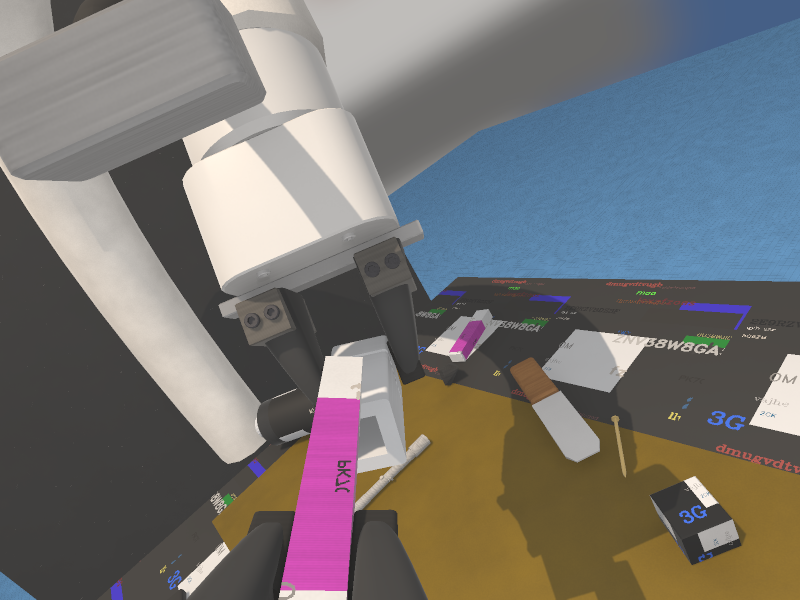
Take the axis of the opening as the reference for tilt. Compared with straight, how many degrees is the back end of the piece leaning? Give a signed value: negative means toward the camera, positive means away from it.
+2°

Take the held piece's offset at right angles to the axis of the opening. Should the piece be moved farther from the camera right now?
Yes

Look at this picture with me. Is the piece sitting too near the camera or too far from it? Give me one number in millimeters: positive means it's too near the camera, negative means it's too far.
+24 mm

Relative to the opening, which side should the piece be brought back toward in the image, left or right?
Right

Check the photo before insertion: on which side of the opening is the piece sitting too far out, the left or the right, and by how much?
The left, 8 mm

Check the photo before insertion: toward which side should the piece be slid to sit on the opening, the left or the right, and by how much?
The right, 8 mm

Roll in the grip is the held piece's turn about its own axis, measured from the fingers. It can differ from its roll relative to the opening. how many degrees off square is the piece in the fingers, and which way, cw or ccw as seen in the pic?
3° cw

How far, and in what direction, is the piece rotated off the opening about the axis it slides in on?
17 degrees clockwise

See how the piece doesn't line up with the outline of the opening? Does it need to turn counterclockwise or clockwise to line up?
counterclockwise

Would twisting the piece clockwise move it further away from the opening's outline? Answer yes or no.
Yes
